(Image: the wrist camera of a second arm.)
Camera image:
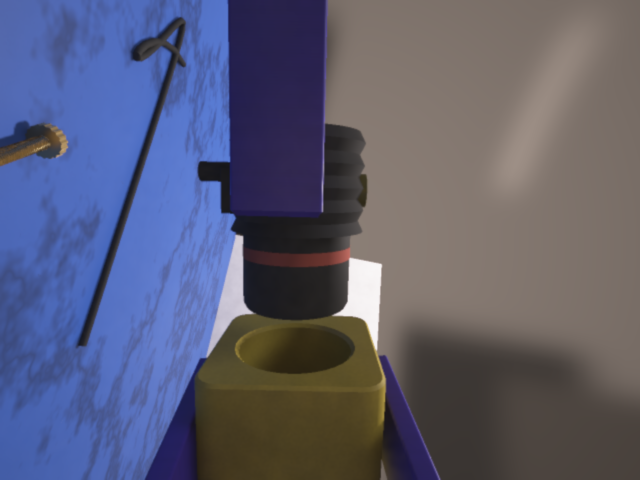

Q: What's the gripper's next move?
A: It's lined up and straight, so push it straight in.
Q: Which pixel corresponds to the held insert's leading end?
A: [296, 302]
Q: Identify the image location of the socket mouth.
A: [295, 344]
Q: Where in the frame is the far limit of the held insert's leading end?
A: [296, 289]
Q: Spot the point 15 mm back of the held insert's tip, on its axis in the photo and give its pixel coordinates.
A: [296, 243]
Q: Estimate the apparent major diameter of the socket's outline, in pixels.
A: 112 px
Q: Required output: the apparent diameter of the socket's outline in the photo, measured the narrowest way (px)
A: 47 px
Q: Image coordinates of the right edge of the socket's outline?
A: [350, 344]
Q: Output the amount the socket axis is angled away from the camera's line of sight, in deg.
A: 66°
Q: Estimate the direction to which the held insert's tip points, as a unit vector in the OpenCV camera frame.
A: [-0.02, 0.99, 0.15]
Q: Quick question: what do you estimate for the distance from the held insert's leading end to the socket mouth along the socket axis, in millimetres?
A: 11 mm
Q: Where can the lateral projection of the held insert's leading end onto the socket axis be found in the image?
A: [296, 302]
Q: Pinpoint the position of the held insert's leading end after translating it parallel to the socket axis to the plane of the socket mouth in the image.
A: [295, 344]
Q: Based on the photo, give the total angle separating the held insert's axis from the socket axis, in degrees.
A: 0°
